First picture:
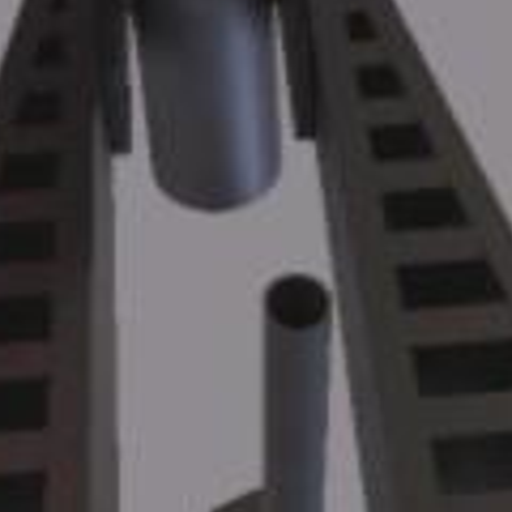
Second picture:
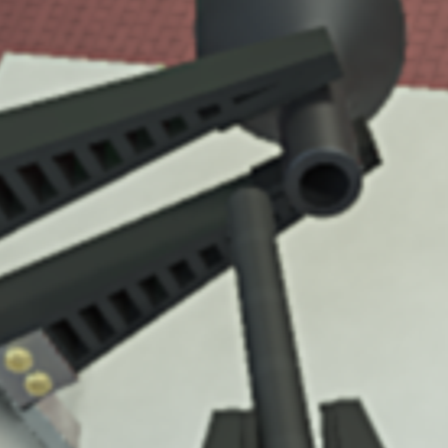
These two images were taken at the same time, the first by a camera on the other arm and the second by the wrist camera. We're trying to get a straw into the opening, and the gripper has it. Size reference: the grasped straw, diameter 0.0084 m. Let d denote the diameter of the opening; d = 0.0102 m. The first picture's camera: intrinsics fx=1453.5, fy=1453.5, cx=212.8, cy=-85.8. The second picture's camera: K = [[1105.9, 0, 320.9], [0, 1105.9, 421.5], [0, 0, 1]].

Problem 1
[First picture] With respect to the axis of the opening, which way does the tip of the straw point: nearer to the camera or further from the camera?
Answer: nearer
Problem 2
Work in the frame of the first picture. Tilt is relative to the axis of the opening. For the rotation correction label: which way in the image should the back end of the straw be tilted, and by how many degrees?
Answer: Right, 1.9°
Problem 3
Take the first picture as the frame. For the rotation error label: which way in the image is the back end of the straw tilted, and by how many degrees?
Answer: Left, 1.9°
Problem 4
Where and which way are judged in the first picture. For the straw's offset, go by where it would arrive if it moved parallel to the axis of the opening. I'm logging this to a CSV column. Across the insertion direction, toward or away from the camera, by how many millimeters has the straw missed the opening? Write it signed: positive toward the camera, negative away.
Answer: 12.6
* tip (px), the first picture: (297, 302)
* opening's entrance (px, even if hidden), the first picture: (217, 163)
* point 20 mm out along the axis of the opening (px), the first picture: (226, 270)
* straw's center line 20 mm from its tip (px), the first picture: (295, 397)
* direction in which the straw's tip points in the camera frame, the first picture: [-0.03, -0.76, -0.65]
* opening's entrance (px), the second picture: (324, 185)
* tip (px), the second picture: (248, 207)
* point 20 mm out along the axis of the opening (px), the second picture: (333, 241)
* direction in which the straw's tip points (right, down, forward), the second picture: [-0.13, -0.67, 0.73]
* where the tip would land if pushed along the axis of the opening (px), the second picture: (246, 178)
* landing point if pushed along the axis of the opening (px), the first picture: (294, 243)
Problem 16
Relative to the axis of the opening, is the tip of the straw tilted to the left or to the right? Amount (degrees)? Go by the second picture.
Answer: left, 2.8°
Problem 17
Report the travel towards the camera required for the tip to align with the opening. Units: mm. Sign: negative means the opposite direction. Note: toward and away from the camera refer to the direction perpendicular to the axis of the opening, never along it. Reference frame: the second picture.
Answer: -3.3
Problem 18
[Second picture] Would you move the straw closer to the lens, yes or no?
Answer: No
